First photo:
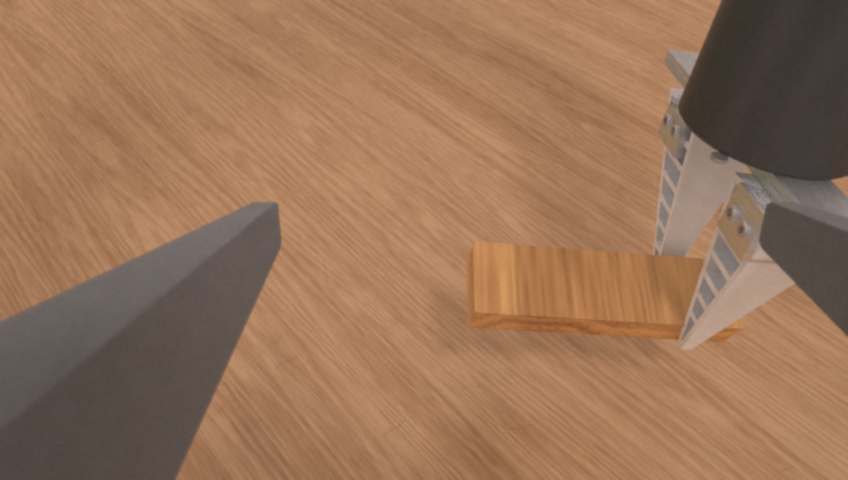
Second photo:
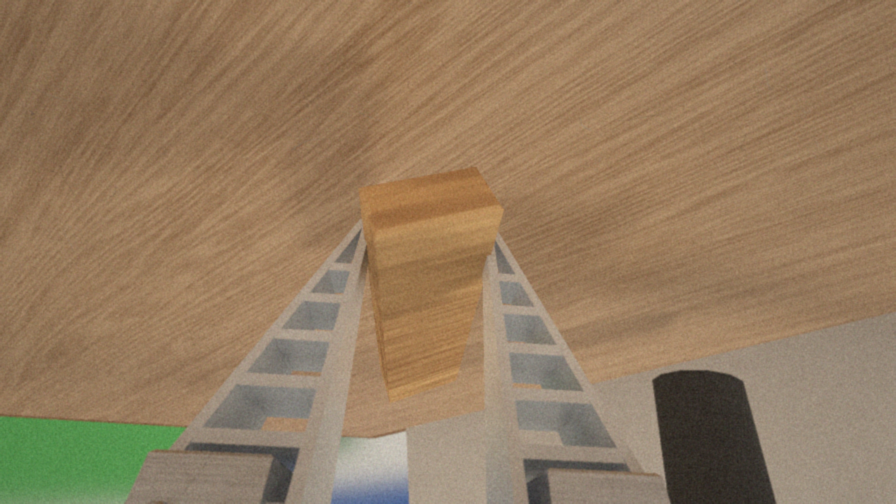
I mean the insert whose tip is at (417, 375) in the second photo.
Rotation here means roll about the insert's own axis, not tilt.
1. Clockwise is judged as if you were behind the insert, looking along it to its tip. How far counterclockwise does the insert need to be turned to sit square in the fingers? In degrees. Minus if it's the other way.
-22
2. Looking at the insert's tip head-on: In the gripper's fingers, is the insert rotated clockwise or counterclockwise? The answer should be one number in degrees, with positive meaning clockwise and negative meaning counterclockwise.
22
